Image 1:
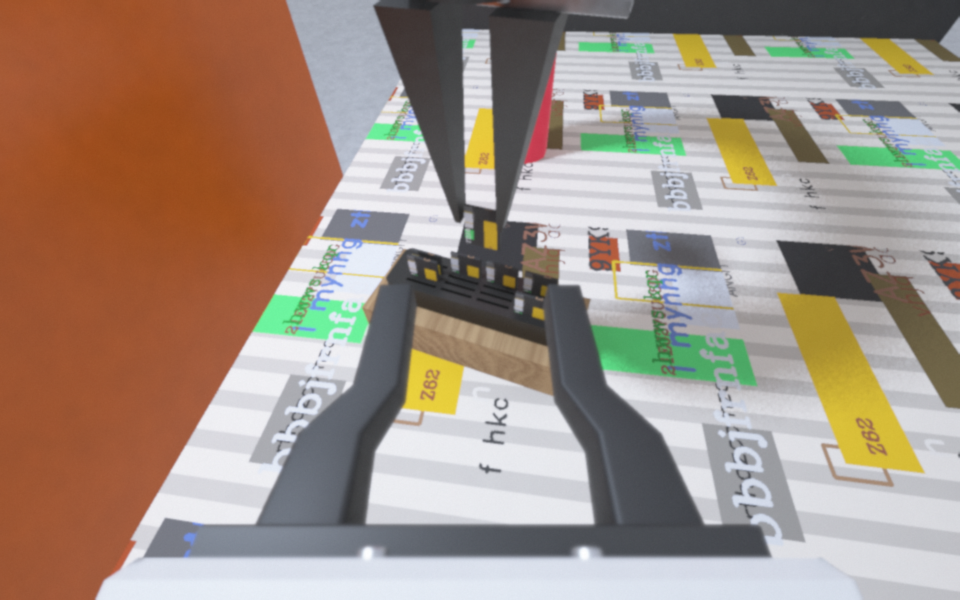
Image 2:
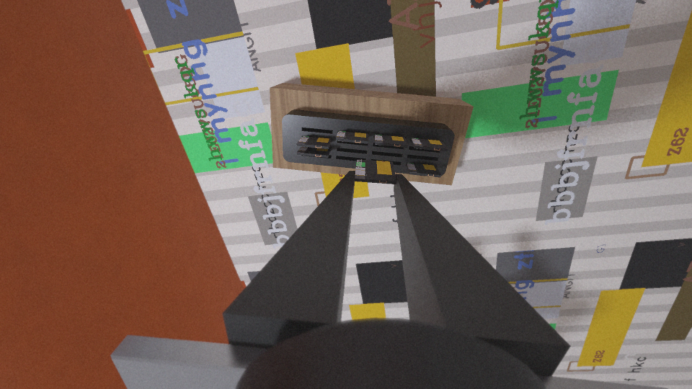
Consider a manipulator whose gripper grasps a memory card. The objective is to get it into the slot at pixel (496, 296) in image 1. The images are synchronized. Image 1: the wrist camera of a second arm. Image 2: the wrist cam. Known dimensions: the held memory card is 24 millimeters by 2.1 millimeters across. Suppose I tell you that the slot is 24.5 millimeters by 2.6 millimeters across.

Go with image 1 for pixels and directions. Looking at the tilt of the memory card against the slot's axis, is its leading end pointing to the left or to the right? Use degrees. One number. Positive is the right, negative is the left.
0.0
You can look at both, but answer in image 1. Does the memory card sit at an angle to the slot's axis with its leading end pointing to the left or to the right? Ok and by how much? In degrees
0.0°
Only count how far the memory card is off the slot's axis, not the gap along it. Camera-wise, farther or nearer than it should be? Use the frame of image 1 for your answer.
Farther
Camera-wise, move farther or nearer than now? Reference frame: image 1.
Nearer
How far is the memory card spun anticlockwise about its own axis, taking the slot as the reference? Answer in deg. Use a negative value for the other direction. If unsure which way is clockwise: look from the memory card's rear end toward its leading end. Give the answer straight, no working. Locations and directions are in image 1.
1.8
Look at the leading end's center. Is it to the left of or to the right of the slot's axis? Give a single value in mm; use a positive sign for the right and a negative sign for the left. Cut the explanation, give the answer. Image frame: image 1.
-9
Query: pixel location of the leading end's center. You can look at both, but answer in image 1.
[483, 246]
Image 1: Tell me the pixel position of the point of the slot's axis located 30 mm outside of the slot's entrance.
[496, 268]
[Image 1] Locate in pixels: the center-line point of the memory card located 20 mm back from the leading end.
[482, 223]
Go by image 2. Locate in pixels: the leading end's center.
[374, 161]
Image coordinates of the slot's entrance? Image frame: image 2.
[387, 154]
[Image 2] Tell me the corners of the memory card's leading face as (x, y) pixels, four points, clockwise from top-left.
[356, 159], [392, 161], [392, 164], [356, 162]
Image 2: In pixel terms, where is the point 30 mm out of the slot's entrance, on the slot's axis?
[389, 167]
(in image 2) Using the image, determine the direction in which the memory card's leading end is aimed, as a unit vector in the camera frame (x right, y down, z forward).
[0.07, -0.45, 0.89]
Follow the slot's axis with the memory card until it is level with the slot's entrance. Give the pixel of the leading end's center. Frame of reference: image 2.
[373, 144]
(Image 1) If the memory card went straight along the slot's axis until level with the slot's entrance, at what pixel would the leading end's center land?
[484, 285]
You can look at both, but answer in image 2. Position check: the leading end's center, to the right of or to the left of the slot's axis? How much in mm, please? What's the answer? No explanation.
10 mm left
